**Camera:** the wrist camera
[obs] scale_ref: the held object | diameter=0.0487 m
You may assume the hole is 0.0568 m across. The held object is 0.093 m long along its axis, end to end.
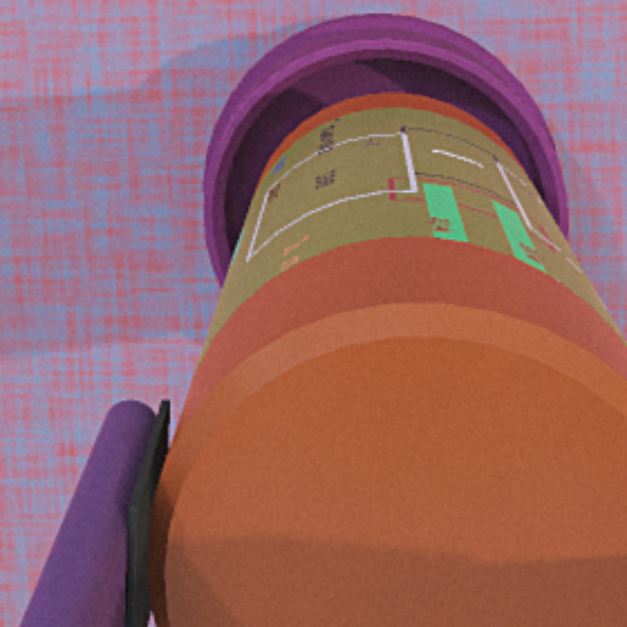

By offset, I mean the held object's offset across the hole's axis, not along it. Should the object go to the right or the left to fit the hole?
It should go to the left.
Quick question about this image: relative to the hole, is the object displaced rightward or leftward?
It's displaced rightward.
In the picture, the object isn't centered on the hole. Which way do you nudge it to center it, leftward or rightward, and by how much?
Leftward, 1.4 mm
